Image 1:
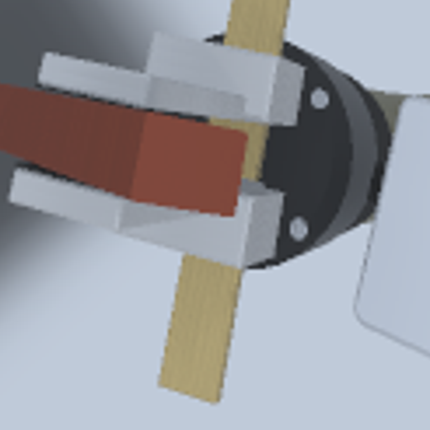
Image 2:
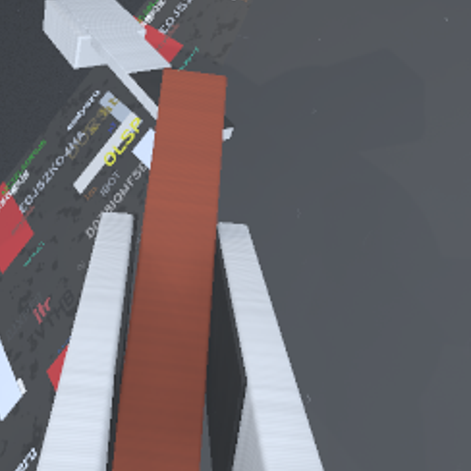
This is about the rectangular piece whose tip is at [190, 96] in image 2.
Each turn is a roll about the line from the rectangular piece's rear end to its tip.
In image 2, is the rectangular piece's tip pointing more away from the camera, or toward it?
away

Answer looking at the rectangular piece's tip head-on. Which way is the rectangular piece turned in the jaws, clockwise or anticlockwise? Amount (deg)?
0°
